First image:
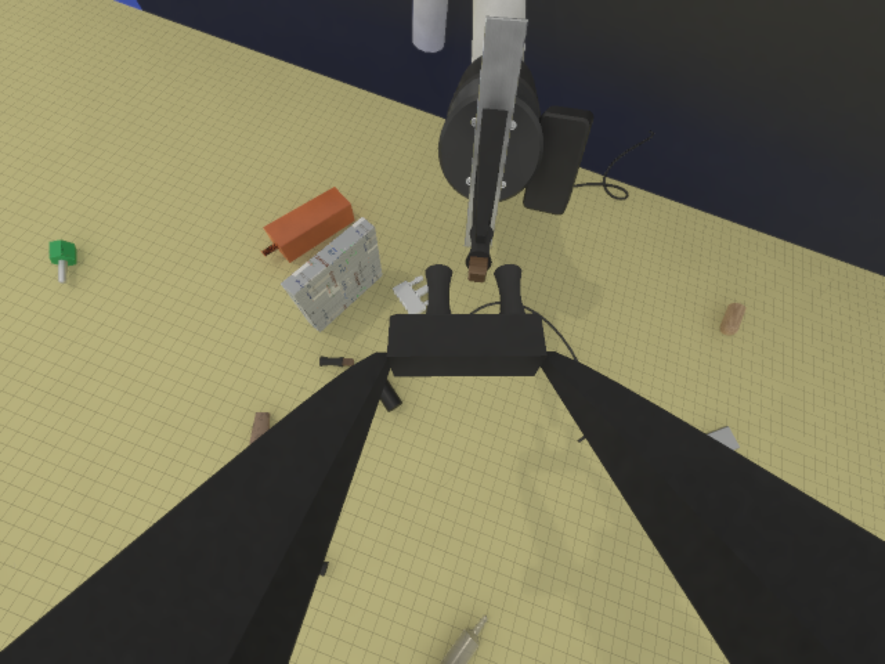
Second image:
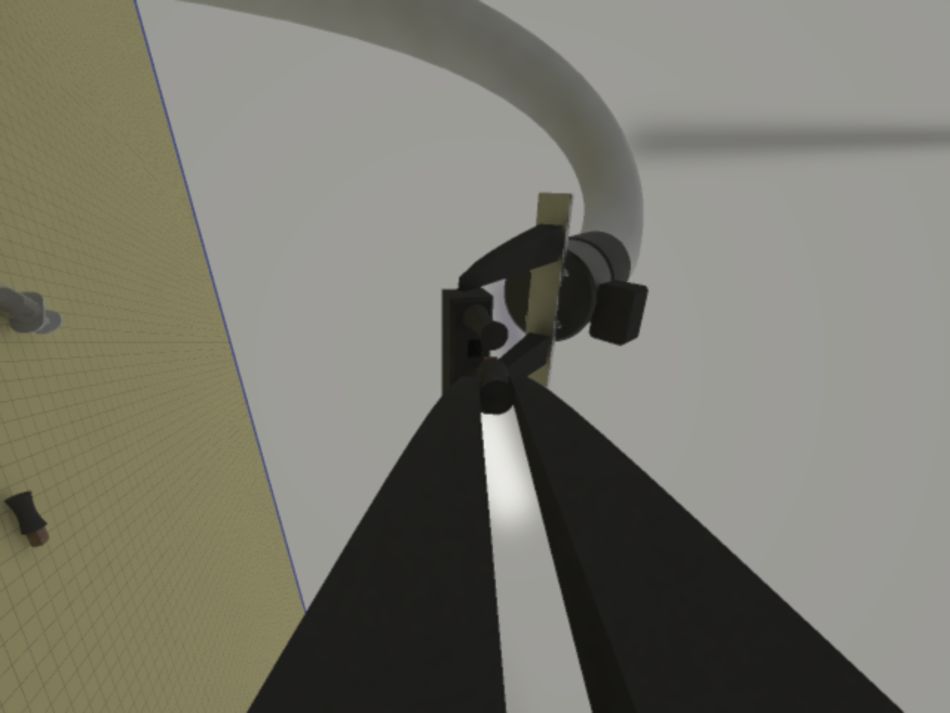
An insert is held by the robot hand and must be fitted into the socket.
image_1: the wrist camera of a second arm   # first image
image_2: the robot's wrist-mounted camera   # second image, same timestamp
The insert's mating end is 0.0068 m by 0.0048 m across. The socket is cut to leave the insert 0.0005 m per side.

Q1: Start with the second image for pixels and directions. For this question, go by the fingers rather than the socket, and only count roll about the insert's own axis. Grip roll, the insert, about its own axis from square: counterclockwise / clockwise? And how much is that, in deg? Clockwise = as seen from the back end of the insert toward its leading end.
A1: 0°
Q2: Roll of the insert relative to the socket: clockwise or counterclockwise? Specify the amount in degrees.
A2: 1° counterclockwise
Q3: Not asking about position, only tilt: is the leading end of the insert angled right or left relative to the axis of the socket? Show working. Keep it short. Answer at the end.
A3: Leading end at (490, 364)
30 mm back along its center line: (496, 396)
If it were straight, that would be at (525, 407)
The difference has a component of 27.5 px left
At about 3.31 px/mm, that's 27.5 / 3.31 = 8.3 mm
Its back end leans asin(8.3 / 30) = 16° that way, so its leading end points right
=> Right
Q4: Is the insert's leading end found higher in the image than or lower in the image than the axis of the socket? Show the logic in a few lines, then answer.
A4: Leading end at (490, 364), socket at (474, 348)
Gap along the axis ≈ 18.9 mm
Pushed straight in, it lands at (474, 345)
Its miss has a component of 2.8 px up in the image
Scale that way ≈ 2.31 px/mm
Offset = 2.8 / 2.31 = 1.2 mm
=> Higher
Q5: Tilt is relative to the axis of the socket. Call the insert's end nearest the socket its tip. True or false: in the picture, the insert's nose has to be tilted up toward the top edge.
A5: True
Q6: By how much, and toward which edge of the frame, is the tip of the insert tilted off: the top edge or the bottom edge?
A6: 8° toward the bottom edge
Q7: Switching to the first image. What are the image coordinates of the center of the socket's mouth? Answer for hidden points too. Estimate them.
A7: (475, 322)
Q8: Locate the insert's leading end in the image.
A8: (476, 278)
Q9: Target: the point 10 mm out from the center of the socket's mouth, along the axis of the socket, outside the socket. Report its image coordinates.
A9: (474, 298)
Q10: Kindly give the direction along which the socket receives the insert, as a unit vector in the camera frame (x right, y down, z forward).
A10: [0.01, 0.89, -0.45]
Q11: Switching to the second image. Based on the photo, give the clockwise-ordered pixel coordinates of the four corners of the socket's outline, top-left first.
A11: (468, 339), (481, 338), (481, 356), (467, 357)
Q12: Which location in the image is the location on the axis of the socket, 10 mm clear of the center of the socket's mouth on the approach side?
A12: (482, 358)
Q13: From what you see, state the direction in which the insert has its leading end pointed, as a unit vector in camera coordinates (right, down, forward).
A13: [-0.03, -0.28, 0.96]
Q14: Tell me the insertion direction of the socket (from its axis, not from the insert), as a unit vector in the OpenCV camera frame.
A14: [-0.31, -0.40, 0.86]
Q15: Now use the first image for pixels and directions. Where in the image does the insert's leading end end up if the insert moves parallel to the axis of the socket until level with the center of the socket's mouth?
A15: (479, 322)
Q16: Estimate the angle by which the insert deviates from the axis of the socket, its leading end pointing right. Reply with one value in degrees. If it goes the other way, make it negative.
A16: -6
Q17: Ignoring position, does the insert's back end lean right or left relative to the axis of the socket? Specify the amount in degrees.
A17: 6° right
